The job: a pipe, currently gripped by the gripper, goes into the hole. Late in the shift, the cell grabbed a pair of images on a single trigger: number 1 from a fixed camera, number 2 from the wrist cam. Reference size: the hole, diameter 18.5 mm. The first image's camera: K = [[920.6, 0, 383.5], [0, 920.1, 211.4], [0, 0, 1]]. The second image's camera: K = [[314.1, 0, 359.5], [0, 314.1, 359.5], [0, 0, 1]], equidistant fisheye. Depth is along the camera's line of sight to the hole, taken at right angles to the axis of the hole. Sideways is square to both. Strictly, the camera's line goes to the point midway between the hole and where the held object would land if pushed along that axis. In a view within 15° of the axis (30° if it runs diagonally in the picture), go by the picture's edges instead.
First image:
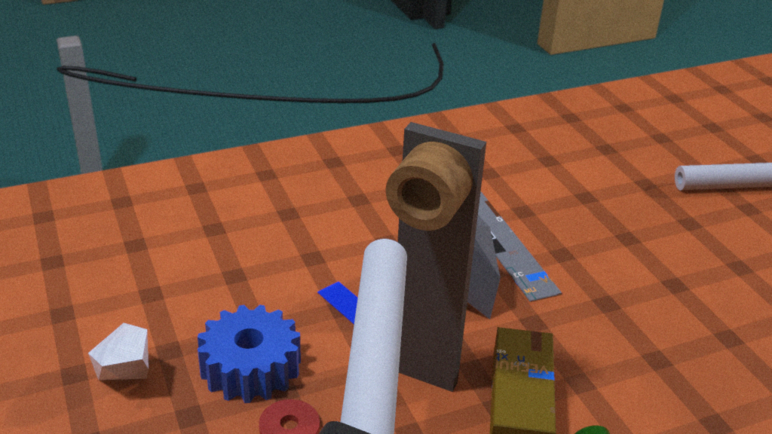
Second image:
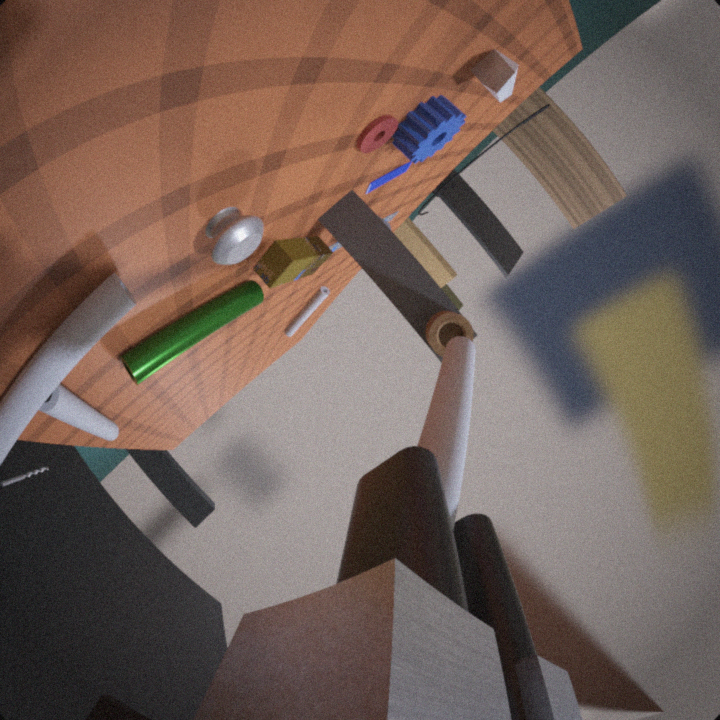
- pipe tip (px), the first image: (385, 256)
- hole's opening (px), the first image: (419, 198)
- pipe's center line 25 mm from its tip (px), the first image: (381, 296)
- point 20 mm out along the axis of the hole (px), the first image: (401, 223)
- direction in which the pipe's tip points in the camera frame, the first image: [0.07, -0.56, 0.83]
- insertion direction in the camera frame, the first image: [0.42, -0.52, 0.75]
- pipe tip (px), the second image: (460, 350)
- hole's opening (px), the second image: (451, 335)
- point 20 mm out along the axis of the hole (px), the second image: (457, 339)
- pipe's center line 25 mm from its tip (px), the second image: (457, 370)
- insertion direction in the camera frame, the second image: [0.10, -0.21, 0.97]
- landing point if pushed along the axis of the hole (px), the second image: (447, 339)
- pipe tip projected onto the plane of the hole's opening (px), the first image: (427, 200)
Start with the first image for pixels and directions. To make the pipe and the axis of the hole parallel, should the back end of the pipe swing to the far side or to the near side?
far side
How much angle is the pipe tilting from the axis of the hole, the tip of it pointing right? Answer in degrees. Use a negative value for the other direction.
-18
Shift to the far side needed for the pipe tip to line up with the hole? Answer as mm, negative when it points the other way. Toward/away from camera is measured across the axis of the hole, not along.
1.9
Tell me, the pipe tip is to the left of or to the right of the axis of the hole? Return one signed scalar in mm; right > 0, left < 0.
3.3
